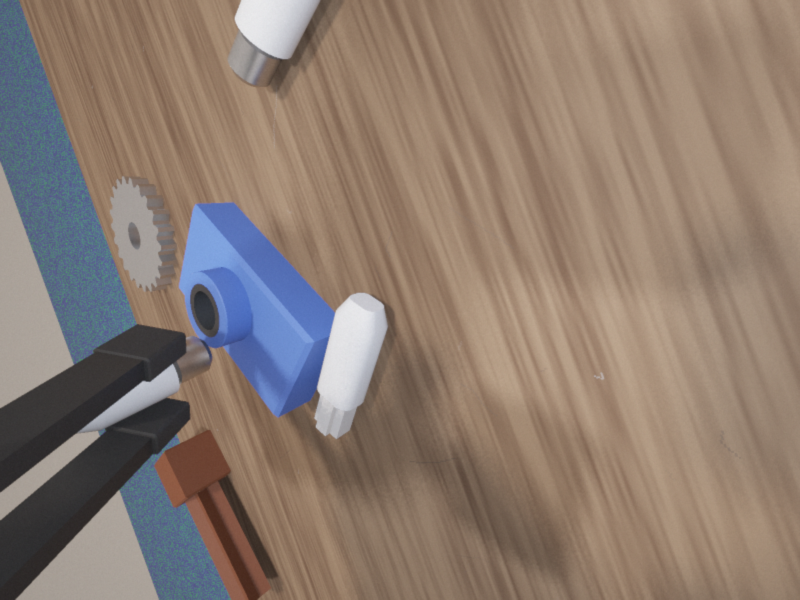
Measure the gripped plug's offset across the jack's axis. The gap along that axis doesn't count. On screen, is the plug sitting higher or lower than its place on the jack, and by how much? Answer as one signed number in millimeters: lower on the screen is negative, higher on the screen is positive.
-13.7 mm
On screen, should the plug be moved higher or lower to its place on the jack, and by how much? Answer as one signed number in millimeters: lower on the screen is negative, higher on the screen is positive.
+13.7 mm
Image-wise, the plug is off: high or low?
Low
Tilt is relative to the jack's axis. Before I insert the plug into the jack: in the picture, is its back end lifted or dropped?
Dropped
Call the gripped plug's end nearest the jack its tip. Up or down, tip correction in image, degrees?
Down 6.1°
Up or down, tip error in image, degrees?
Up 6.1°
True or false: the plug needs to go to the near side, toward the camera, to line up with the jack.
True
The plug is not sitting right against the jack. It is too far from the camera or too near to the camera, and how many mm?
Too far from the camera, by 3.4 mm.
